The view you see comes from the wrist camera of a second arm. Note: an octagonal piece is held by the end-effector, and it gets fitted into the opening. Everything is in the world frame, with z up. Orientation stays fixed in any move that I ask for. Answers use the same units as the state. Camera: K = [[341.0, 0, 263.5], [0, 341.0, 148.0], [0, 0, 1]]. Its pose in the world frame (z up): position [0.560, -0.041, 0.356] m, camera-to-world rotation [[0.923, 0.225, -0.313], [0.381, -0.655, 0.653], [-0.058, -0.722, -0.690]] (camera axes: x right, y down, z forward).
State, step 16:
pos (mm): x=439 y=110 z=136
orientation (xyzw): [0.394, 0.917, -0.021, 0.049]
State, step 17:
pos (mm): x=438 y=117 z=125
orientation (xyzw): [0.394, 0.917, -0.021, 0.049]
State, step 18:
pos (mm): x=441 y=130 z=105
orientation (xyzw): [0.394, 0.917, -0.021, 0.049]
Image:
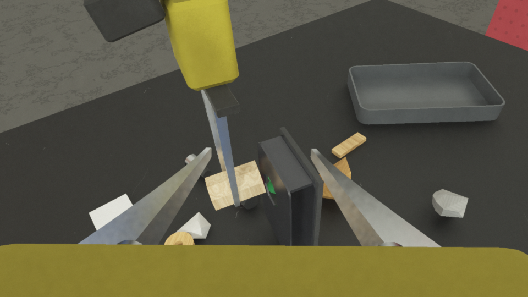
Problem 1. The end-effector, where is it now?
x=441 y=130 z=105

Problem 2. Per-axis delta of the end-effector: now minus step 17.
x=3 y=13 z=-20
